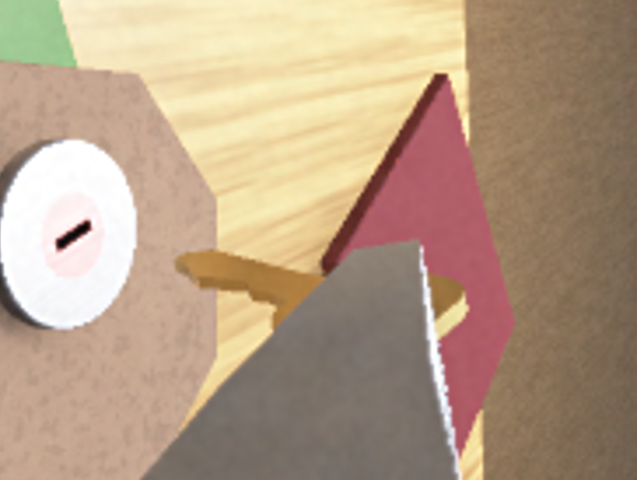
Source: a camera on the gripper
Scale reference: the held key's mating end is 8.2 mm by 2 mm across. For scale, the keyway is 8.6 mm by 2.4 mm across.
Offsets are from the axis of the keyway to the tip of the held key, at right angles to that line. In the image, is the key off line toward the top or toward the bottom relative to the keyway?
Toward the bottom
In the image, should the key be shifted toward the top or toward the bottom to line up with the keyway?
Toward the top
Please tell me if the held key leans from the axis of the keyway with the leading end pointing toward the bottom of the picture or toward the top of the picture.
up
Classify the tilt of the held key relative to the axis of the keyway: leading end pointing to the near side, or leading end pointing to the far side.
far side
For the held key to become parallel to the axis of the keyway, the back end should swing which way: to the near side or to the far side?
far side
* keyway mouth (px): (73, 234)
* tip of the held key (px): (180, 262)
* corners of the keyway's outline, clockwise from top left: (53, 240), (88, 216), (92, 229), (57, 253)
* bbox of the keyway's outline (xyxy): [53, 216, 92, 253]
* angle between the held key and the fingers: 56°
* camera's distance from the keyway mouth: 18.2 cm
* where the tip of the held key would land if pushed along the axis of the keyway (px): (78, 254)
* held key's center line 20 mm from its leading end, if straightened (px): (291, 270)
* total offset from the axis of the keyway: 3.5 mm
